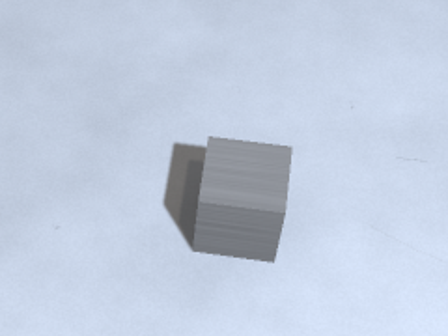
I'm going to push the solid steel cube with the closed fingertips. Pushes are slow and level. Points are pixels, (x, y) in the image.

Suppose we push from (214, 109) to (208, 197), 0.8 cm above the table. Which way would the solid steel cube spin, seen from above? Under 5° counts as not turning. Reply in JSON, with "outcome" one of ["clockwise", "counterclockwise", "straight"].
{"outcome": "counterclockwise"}
